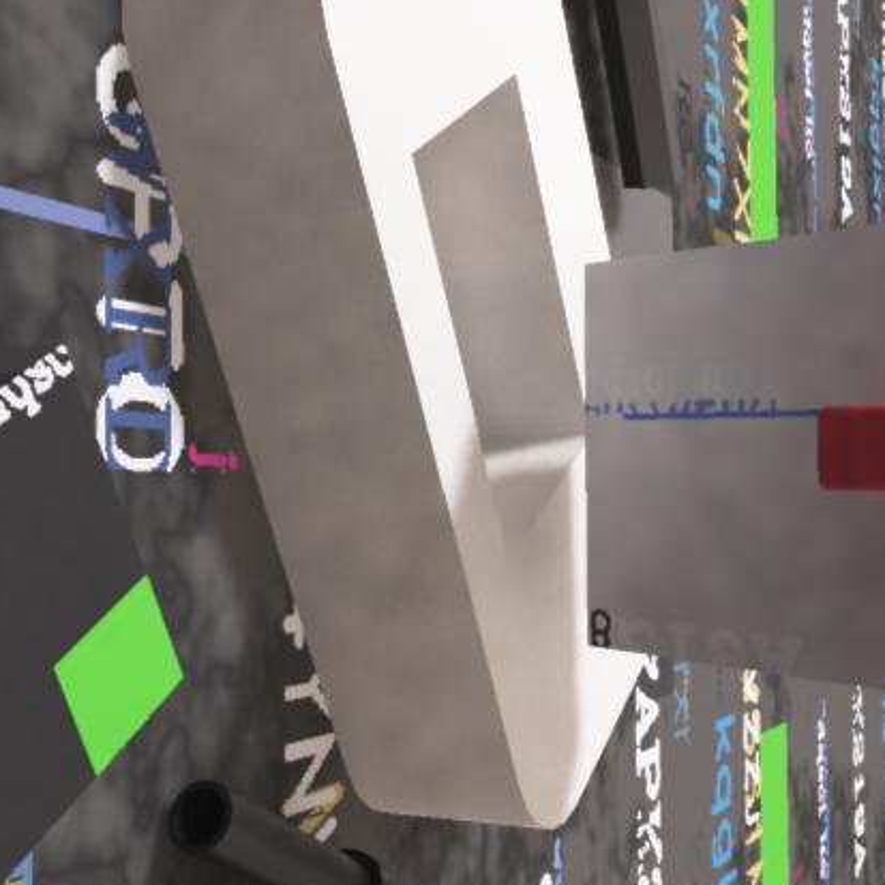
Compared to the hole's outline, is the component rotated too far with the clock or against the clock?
with
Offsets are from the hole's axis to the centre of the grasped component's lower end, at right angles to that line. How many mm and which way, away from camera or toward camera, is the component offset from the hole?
7.2 mm away from the camera.
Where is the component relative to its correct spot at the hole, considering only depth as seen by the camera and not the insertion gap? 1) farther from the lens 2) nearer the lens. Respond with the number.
1
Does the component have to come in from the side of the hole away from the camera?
Yes
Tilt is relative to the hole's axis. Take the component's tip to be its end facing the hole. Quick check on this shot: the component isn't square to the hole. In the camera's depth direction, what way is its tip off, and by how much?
Away from the camera, 24.2°
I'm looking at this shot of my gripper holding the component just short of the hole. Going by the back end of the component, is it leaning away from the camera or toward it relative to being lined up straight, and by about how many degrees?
Toward the camera, 24.2°
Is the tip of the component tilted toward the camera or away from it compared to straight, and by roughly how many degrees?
Away from the camera, 24.2°
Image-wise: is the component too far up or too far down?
Too far down
